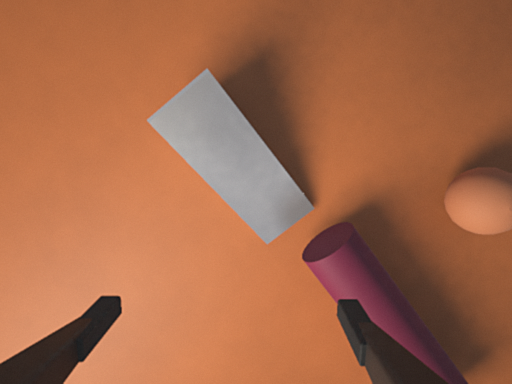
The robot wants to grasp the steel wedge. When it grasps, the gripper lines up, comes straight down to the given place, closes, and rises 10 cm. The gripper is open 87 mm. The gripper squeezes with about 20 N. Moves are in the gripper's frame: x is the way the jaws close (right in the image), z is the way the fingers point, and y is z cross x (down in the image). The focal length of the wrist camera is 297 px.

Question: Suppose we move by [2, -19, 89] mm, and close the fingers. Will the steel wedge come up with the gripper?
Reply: No.
